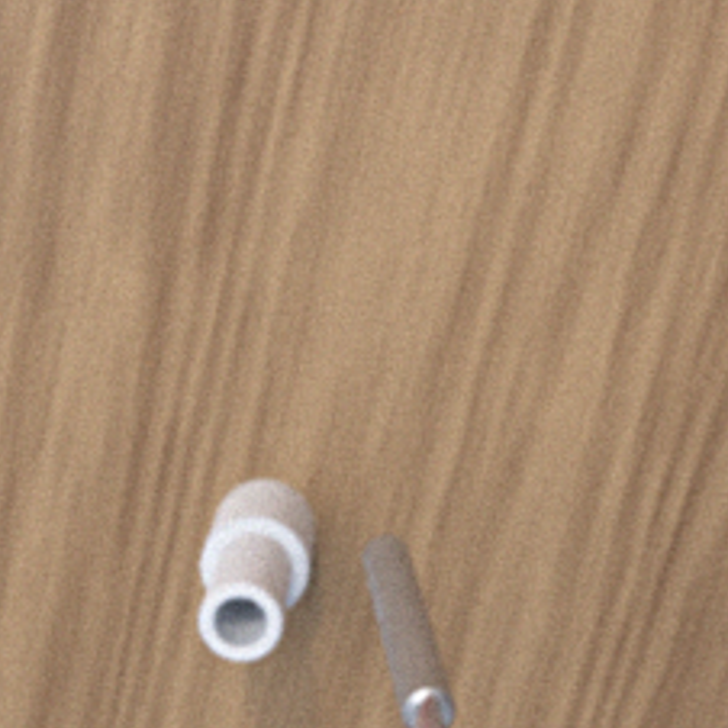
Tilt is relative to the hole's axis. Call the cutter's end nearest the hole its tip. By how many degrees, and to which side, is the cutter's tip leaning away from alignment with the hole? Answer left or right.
10 degrees, left
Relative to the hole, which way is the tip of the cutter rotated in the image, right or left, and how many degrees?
Left, 10 degrees
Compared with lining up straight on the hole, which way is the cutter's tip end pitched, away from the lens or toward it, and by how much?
Toward the lens, 8°
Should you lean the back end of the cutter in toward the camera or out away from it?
toward
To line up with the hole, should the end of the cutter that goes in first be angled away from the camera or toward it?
away
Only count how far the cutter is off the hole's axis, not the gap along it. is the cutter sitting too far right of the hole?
yes
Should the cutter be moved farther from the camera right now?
Yes
